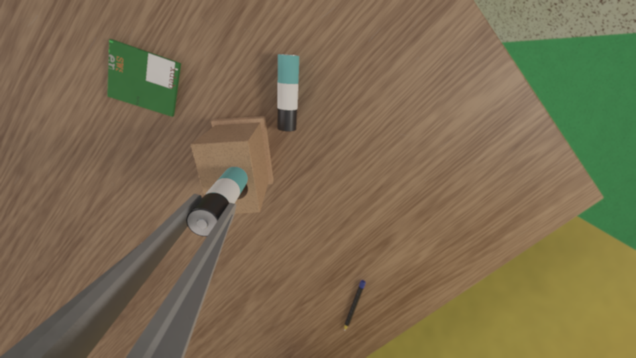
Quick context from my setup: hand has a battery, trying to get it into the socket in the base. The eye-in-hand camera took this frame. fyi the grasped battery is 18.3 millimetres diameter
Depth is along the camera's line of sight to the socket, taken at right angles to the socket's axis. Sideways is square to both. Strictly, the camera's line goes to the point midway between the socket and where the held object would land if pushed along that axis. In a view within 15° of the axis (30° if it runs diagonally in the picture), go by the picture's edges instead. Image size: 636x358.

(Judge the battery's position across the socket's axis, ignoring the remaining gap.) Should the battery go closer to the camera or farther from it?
Farther
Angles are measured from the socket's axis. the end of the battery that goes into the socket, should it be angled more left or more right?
left
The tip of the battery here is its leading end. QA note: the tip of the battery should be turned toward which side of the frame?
Left
